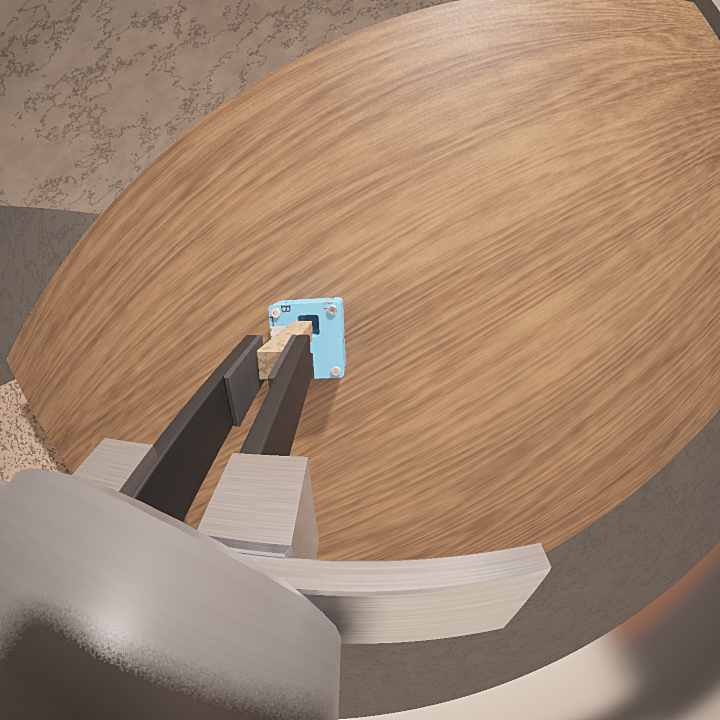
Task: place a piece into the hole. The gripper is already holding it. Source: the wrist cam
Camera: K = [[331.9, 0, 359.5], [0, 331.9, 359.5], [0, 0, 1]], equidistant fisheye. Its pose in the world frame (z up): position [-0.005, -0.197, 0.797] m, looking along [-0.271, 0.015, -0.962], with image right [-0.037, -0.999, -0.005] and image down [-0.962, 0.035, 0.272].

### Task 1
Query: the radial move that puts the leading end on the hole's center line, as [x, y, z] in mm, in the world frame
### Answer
[0.2, -1.0, 0.0]
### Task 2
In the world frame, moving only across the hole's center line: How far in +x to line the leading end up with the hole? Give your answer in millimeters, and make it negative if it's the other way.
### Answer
0.2
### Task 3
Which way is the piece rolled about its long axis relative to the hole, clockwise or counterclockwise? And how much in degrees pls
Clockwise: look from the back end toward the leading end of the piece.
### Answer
Clockwise, 2.2°
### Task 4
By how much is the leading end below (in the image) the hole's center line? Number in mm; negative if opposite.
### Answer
0.2
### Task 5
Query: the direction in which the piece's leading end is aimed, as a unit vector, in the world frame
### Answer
[-0.01, 0.02, -1.00]
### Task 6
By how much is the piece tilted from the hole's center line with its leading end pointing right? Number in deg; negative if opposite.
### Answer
-1.0
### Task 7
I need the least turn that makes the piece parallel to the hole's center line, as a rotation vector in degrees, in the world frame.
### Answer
[-1, -1, 0]
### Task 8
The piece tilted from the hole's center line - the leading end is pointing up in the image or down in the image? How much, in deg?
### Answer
Down, 0.8°
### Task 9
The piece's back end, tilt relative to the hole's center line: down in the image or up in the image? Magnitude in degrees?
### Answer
Up, 0.8°
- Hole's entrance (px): (308, 325)
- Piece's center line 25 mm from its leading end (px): (295, 338)
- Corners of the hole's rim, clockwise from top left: (297, 315), (318, 314), (319, 335), (298, 336)
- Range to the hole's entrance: 22.5 cm
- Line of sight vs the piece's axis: 13.5°
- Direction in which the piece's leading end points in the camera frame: [-0.01, -0.26, 0.97]
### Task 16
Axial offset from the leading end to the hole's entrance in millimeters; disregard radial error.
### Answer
Hard to tell from nearly end-on: roughly 0 to 23 mm. A side view would settle it.
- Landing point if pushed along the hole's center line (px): (307, 326)
